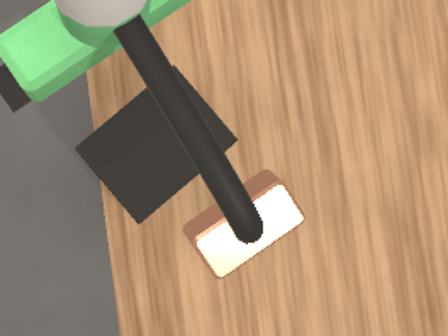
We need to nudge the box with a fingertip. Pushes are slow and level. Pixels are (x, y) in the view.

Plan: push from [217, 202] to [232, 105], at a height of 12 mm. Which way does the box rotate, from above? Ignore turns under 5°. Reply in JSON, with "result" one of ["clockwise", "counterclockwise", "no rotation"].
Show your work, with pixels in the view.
In the view, it goes mostly up.
The center of mass is at [155, 146].
The push's line passes right of the center of mass.
Pushing up, right of the center of mass, turns it counterclockwise.
Answer: {"result": "counterclockwise"}
